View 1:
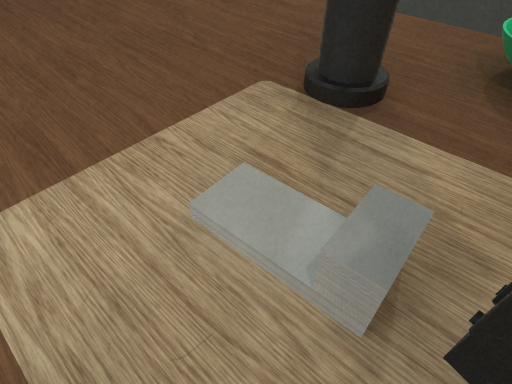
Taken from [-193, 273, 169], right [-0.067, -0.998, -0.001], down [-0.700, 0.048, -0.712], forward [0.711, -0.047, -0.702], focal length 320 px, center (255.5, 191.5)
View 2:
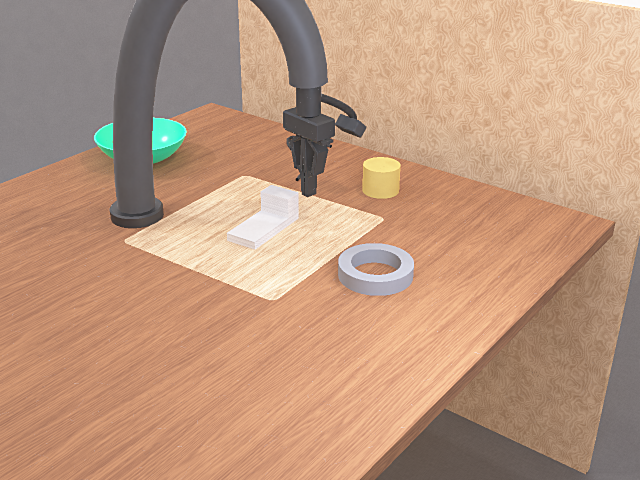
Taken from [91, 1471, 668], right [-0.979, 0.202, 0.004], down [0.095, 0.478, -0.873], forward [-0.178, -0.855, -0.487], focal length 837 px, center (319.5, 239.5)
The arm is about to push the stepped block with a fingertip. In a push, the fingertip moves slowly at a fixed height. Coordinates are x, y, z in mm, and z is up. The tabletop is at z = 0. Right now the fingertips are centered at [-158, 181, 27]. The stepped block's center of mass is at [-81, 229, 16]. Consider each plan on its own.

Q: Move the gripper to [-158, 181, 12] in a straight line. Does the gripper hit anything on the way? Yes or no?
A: No

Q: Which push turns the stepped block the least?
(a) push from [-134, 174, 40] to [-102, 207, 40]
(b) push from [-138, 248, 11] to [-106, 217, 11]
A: (a)

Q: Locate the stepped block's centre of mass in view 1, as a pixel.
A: [317, 239]

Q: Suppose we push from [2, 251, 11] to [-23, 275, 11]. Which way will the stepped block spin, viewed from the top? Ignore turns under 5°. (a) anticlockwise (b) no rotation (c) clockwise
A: a

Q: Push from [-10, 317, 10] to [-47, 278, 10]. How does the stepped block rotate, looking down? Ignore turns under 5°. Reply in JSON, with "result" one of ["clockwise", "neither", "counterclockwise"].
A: {"result": "neither"}

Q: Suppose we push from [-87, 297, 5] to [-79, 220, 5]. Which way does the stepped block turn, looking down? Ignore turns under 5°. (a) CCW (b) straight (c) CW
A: c

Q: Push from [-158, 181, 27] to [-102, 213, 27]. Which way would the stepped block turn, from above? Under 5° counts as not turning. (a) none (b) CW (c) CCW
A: a

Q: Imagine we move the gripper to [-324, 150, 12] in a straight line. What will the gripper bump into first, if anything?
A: The cylinder

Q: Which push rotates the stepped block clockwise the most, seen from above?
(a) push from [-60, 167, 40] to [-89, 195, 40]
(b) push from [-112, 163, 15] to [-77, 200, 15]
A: (a)

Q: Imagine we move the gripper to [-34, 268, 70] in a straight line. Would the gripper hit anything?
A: Yes.
